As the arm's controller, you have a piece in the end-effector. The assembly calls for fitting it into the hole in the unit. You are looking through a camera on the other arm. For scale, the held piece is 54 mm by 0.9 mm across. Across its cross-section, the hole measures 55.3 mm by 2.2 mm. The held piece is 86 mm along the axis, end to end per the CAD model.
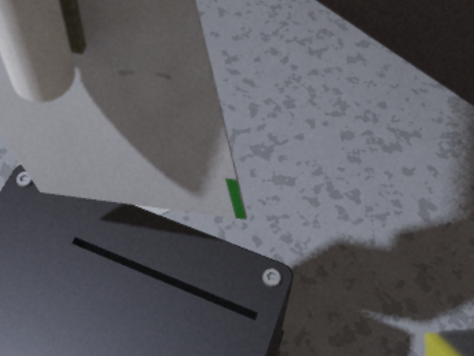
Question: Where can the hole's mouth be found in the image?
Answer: (161, 276)

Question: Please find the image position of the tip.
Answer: (139, 204)

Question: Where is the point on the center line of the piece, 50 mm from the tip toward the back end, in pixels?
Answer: (79, 79)

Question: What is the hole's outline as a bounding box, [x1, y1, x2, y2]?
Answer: [72, 237, 257, 320]

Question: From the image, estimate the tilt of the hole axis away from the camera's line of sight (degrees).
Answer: 19.4°

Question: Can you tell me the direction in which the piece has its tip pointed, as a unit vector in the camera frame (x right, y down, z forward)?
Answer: [0.19, 0.63, 0.75]

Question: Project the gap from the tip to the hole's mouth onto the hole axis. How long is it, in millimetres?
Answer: 29 mm

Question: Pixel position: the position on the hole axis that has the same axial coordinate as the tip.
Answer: (151, 235)

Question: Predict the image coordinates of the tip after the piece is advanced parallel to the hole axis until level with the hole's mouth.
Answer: (150, 248)

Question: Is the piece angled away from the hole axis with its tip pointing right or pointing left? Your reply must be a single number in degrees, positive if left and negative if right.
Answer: -6.2

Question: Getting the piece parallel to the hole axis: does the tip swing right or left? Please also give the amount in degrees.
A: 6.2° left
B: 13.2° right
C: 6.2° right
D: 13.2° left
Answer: A

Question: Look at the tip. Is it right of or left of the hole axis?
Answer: Left

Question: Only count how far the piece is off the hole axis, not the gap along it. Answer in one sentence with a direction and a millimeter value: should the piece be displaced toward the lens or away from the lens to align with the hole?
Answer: It should be displaced 9 mm toward the lens.

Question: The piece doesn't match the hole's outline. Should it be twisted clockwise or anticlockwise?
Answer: clockwise

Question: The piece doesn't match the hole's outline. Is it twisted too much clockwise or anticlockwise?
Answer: anticlockwise

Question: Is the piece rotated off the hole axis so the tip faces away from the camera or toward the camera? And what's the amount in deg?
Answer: Toward, 5.6°

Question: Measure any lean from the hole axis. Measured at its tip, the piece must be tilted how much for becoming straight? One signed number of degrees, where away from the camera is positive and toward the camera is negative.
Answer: +5.6°
